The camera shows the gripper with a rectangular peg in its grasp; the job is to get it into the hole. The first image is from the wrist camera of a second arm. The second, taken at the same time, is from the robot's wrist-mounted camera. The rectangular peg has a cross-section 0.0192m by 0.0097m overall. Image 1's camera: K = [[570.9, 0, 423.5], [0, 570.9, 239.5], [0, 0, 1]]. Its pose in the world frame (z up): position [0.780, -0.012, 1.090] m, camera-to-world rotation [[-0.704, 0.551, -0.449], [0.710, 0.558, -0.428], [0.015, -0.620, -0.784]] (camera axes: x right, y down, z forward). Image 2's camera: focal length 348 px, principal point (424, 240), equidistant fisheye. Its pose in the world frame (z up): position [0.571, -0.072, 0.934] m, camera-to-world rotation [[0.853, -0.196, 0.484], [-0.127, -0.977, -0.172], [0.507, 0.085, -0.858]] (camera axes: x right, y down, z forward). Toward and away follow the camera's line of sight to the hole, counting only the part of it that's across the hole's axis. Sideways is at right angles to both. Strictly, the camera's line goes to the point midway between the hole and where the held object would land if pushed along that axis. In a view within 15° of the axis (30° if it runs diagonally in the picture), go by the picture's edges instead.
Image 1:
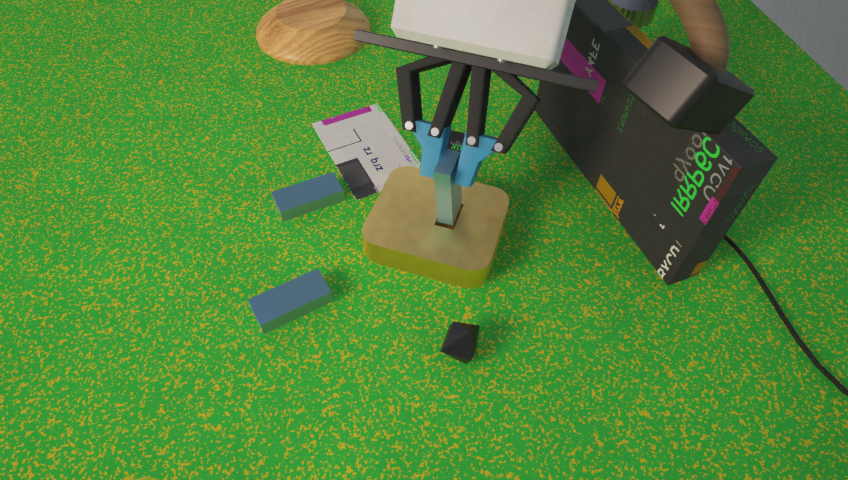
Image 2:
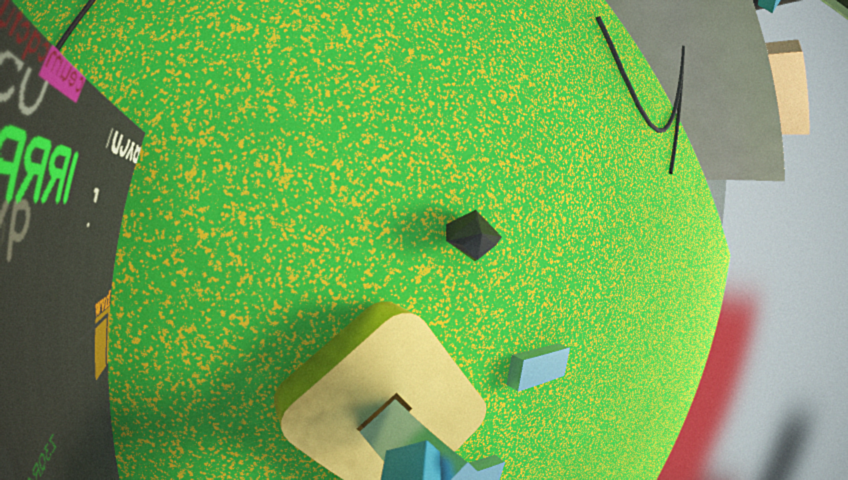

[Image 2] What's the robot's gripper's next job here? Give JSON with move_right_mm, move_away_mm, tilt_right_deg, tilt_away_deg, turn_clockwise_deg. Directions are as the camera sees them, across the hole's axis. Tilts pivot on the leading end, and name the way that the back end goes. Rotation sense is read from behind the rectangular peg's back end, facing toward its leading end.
{"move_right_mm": 1.2, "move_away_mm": 0.0, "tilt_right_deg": -2, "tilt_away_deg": -4, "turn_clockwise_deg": -1}
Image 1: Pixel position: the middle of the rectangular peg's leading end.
(450, 212)
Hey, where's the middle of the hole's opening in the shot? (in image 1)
(449, 214)
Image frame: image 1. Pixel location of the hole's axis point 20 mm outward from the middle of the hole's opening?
(450, 191)
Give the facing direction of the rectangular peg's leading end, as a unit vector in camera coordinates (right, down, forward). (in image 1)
[0.07, 0.62, 0.78]
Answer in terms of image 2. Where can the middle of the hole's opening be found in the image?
(385, 418)
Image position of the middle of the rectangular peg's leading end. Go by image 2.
(383, 421)
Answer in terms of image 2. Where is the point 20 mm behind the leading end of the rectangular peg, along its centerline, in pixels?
(411, 450)
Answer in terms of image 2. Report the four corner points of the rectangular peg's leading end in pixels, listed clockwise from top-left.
(359, 432), (395, 399), (406, 411), (372, 443)
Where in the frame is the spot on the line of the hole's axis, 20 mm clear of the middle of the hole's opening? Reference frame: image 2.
(409, 446)
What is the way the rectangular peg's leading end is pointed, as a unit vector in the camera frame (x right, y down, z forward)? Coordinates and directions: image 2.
[-0.57, -0.13, 0.81]
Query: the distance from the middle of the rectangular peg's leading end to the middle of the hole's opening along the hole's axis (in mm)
0.9
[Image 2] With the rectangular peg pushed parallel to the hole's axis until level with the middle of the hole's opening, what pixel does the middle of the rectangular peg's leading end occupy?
(382, 420)
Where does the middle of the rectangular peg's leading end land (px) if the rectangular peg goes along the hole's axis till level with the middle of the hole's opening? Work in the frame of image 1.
(449, 213)
